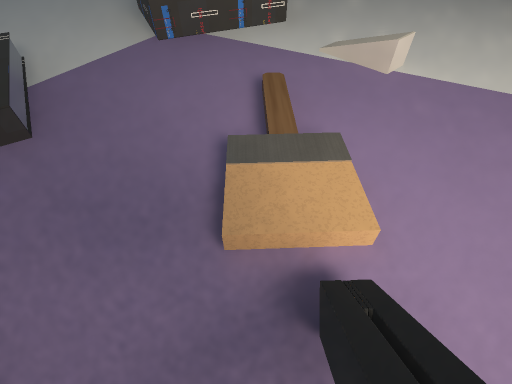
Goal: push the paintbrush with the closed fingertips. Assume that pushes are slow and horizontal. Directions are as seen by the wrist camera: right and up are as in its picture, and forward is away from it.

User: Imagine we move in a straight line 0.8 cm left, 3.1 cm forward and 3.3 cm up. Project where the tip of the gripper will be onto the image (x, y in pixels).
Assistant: (307, 209)

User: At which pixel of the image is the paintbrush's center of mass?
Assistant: (285, 153)

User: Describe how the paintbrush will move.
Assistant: It slides along with almost no turn.

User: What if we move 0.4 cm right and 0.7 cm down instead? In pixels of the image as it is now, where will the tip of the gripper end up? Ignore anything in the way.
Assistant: (356, 328)

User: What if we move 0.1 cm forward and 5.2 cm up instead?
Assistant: (344, 163)

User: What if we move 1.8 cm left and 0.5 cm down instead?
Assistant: (294, 321)
